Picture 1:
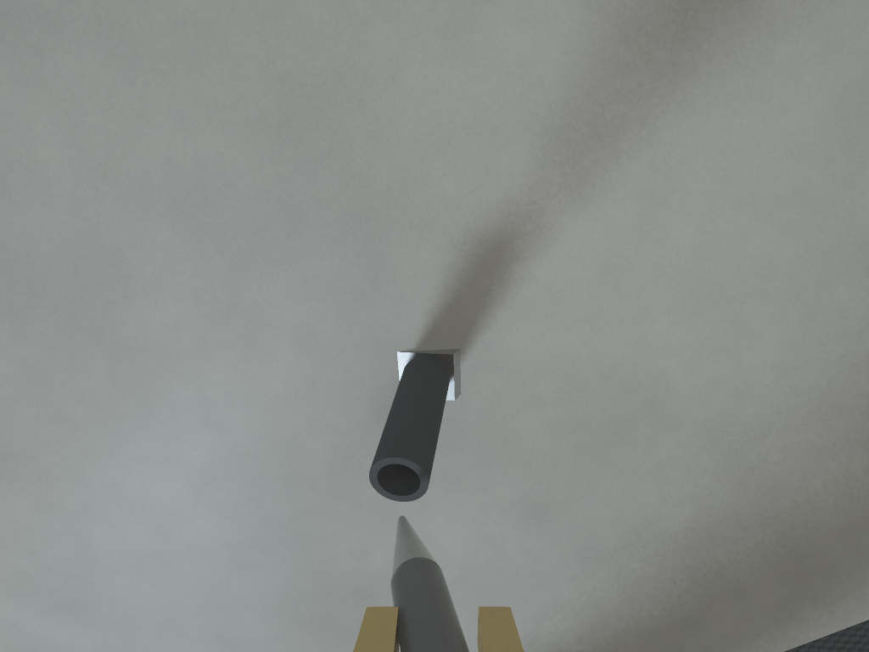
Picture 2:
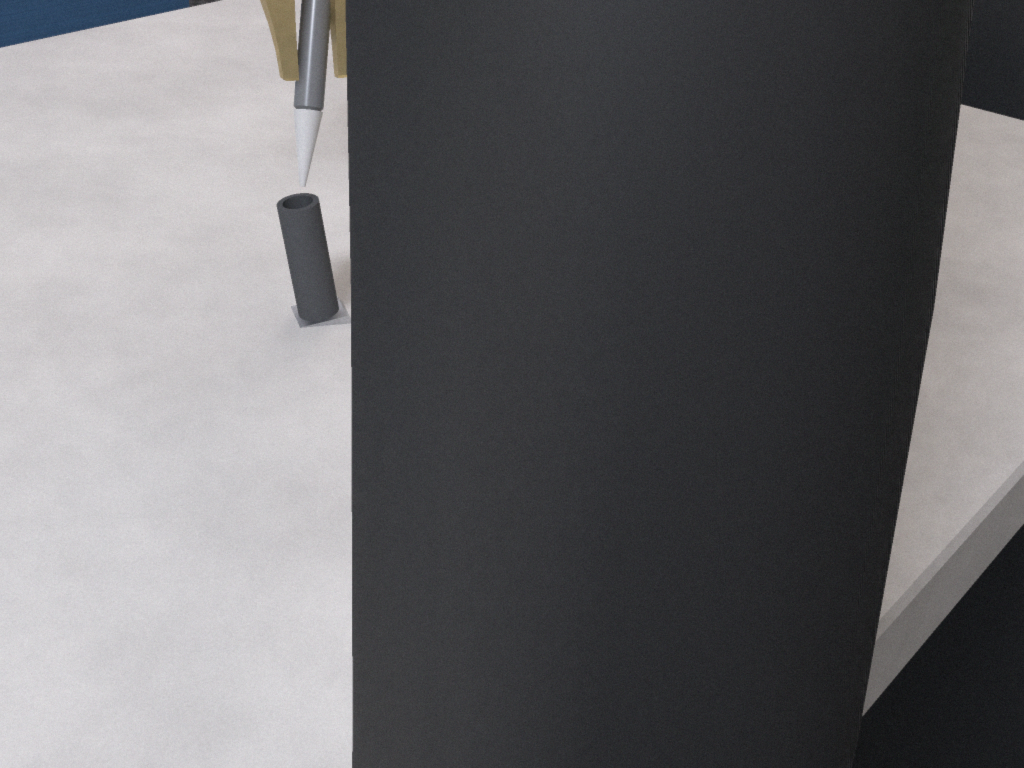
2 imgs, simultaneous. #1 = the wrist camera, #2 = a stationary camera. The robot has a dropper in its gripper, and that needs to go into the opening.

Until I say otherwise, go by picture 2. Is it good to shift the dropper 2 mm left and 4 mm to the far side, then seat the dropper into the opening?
No. Swing the dropper's back end 15° left and 26° to the near side, pivoting on its tip. Then make that move, and guide it straight in.
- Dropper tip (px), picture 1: (402, 519)
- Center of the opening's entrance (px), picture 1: (398, 480)
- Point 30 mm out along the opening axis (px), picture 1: (362, 614)
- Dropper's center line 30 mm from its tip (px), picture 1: (424, 610)
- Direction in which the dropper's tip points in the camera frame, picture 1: [-0.18, -0.10, 0.98]
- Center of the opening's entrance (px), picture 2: (297, 202)
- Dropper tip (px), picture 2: (302, 186)
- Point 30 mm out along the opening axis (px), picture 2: (279, 109)
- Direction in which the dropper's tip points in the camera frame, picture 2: [-0.09, 0.99, 0.08]
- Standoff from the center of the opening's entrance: 7 mm
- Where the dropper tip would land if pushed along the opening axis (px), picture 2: (306, 206)
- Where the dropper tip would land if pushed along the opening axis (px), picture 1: (407, 495)

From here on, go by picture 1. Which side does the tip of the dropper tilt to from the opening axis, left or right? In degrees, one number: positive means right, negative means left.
-12

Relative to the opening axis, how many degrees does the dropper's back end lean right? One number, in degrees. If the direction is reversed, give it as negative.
12
